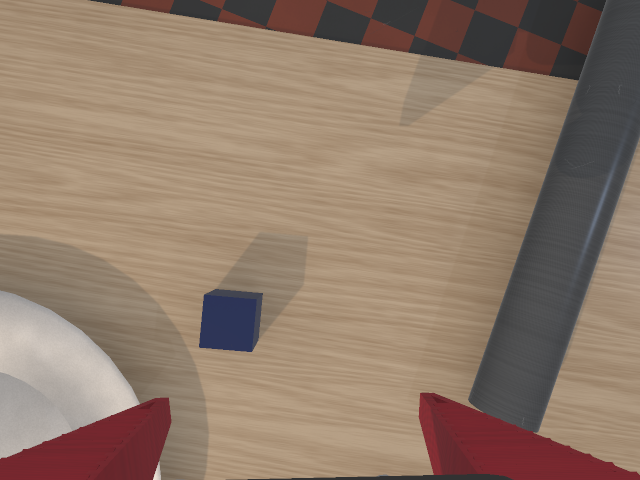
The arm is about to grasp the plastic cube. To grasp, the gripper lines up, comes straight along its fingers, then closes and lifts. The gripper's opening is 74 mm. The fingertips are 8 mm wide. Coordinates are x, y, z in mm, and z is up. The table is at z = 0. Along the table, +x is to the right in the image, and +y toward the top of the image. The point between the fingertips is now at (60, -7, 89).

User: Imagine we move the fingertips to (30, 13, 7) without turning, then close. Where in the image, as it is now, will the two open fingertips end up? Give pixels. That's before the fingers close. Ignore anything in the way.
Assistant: (162, 304) and (315, 302)

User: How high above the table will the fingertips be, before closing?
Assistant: 7 mm

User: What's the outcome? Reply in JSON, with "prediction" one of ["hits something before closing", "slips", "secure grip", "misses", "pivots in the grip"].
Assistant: {"prediction": "secure grip"}

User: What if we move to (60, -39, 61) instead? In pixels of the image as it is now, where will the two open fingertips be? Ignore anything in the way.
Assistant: (195, 468) and (400, 464)

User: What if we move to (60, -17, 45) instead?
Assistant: (206, 392) and (391, 388)
